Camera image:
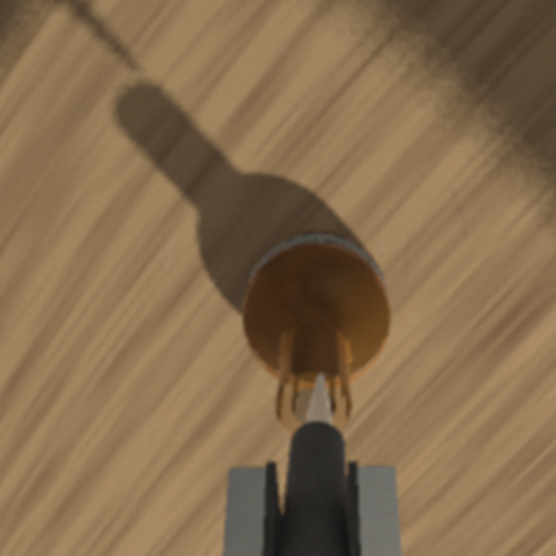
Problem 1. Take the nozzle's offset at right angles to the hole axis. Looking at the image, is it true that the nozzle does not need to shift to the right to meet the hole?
Yes
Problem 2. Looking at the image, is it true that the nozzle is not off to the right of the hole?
No
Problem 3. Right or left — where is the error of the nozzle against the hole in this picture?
Right
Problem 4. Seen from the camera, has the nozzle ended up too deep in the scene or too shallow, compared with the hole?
Too shallow
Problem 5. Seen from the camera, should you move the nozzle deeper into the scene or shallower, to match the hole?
Deeper
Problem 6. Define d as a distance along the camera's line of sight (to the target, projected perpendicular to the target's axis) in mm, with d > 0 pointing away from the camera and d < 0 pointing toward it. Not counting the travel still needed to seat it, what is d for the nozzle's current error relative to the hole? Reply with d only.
-7
